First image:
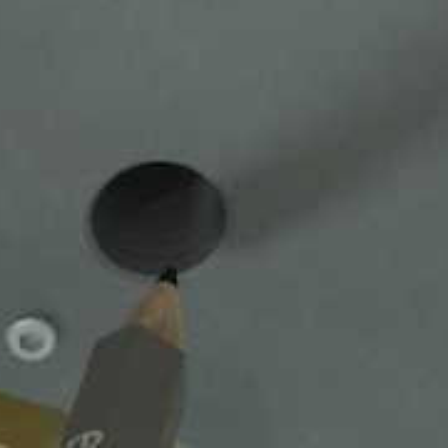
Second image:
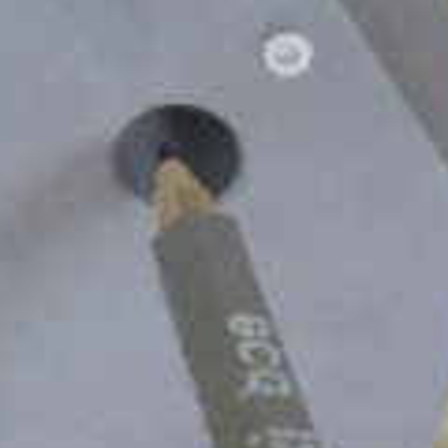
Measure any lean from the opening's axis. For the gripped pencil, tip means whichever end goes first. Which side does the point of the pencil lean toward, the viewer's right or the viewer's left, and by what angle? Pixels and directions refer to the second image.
The viewer's left, 16°

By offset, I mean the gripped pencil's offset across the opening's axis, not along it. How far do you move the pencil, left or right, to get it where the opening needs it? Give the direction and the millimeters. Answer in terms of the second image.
1.6 mm right

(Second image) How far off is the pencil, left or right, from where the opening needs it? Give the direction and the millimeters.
1.6 mm left

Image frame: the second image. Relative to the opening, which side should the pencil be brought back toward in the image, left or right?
Right

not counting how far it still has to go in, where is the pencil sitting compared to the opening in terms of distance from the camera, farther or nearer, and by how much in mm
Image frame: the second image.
nearer, 3.1 mm

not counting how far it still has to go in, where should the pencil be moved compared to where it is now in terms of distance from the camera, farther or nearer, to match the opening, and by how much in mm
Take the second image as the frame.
farther, 3.1 mm

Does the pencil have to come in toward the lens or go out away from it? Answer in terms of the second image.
out
